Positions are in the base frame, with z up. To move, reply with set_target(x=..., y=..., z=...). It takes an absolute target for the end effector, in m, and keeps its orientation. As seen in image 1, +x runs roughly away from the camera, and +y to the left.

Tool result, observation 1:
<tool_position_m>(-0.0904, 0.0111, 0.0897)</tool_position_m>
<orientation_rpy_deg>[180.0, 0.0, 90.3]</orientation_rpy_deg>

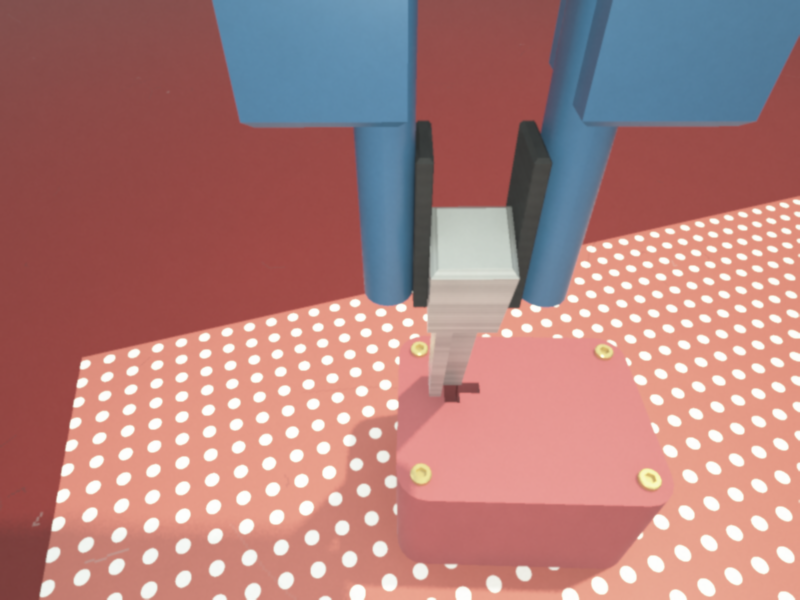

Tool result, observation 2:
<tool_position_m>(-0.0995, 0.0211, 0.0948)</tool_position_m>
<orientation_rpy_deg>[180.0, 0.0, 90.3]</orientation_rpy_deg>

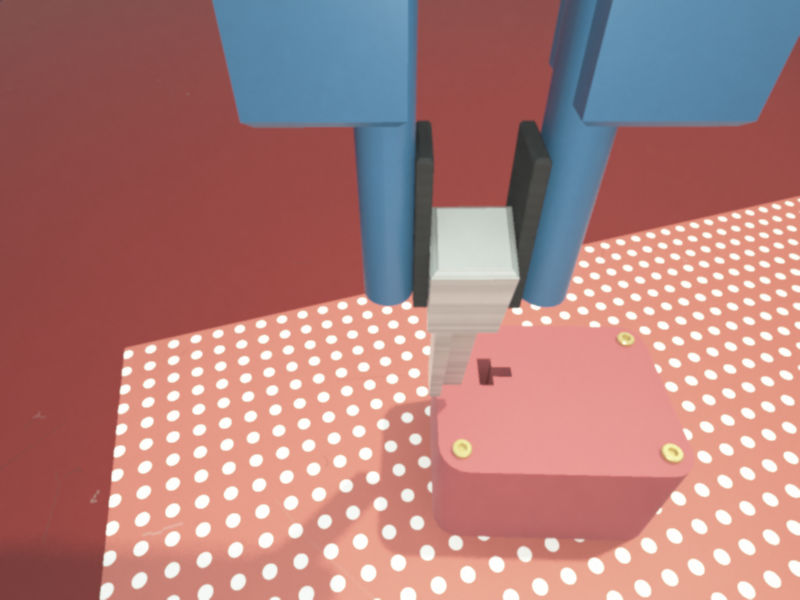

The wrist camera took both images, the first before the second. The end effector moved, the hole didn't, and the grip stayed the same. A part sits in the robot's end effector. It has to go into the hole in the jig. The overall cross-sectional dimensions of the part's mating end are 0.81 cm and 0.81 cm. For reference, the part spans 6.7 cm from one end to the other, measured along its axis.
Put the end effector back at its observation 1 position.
set_target(x=-0.0904, y=0.0111, z=0.0897)
